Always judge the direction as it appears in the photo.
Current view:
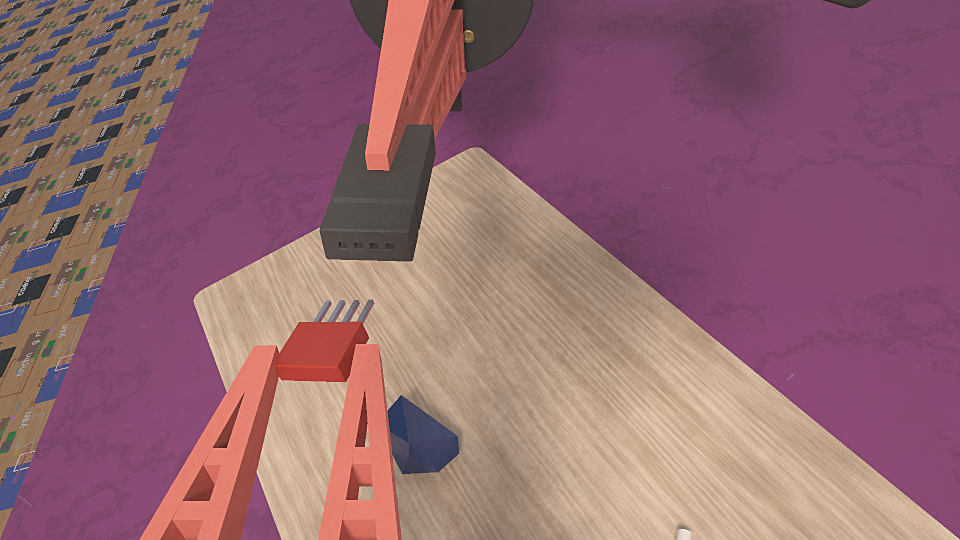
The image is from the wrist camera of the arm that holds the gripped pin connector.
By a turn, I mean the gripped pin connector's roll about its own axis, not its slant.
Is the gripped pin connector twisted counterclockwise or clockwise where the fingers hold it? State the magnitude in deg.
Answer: Counterclockwise, 13°
